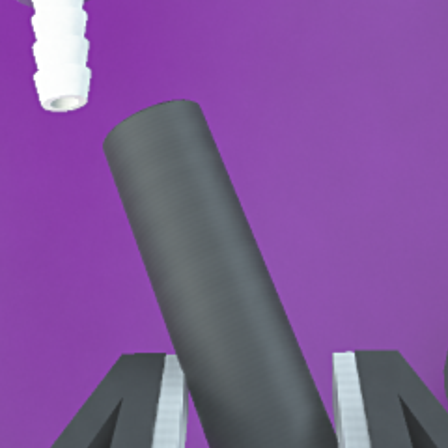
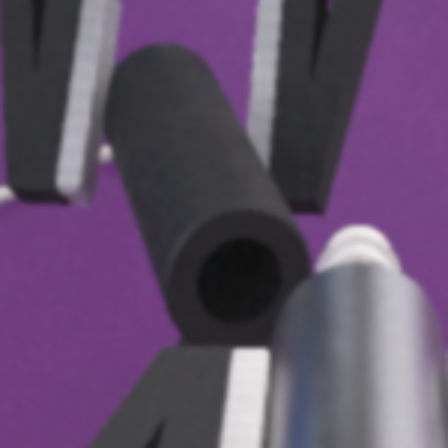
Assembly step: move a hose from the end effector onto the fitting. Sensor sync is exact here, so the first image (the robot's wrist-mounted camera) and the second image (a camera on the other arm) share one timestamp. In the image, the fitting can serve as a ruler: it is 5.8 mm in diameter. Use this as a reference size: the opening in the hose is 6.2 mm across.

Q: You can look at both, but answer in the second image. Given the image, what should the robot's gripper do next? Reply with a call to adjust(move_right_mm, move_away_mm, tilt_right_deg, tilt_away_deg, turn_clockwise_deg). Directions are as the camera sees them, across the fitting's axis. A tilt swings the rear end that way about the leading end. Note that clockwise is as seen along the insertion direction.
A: adjust(8.2, -3.3, 15, 0, 0)
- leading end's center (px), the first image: [151, 125]
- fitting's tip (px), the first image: [64, 103]
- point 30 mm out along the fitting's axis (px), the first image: [82, 427]
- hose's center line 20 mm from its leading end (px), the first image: [223, 314]
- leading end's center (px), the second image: [239, 281]
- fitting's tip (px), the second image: [358, 259]
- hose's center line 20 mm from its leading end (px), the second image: [191, 174]
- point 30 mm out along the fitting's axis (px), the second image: [358, 113]
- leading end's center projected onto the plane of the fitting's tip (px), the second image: [237, 298]
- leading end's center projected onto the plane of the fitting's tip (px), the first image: [148, 100]

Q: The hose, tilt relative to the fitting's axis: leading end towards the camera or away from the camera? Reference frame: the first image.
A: away
